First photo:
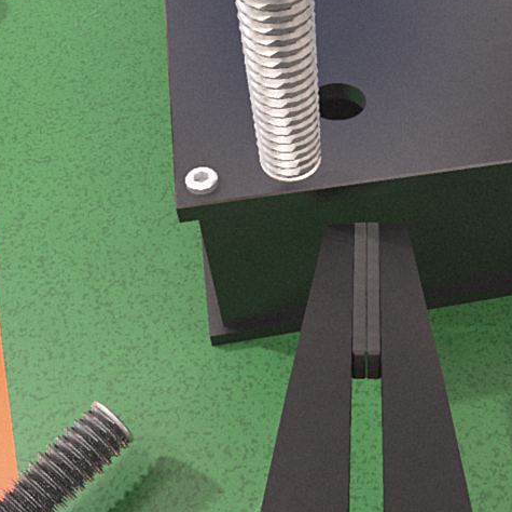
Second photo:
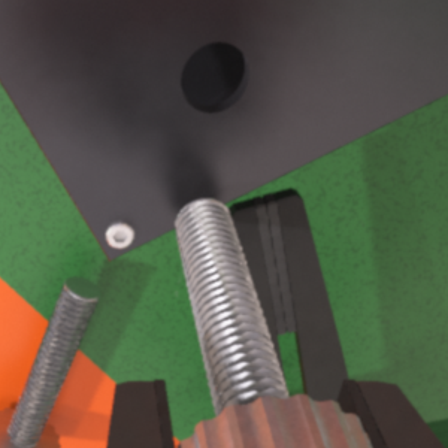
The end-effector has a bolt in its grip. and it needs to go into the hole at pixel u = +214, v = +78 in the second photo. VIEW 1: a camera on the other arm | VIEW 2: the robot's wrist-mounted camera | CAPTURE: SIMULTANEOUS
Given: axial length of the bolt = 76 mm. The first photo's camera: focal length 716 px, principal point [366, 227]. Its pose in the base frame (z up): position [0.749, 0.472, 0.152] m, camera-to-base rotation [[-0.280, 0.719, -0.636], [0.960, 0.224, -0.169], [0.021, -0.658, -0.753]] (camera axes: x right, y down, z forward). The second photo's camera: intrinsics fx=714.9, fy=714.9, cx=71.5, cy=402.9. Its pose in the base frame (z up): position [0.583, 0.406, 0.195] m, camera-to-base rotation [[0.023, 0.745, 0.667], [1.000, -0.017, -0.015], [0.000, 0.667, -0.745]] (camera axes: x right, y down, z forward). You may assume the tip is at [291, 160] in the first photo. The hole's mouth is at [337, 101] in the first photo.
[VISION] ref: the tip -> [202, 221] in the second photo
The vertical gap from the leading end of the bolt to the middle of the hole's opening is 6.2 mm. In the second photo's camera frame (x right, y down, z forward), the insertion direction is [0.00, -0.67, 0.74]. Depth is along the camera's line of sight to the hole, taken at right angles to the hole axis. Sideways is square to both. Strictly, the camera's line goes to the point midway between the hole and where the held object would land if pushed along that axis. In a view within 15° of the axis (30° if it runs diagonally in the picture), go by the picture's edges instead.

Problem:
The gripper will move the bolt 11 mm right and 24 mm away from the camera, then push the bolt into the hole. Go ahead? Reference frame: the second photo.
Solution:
Not yet. That move goes the wrong way. Tilt the bolt's tail end 5° towards the camera, pivoting on its tip. Shift the bolt 11 mm right and 24 mm towards the camera. Then guide it straight in.
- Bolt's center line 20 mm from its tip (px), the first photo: [283, 81]
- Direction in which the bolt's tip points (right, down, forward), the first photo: [-0.02, 0.59, 0.80]
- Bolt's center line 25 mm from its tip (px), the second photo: [222, 294]
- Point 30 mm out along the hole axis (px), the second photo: [242, 139]
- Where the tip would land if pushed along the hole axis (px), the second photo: [198, 208]
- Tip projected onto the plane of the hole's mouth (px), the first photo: [292, 182]

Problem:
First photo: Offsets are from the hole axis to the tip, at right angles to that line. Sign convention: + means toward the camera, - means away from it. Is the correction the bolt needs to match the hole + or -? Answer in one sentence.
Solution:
The correction is -.

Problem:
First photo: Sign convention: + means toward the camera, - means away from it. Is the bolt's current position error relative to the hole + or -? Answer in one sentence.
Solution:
The error is +.
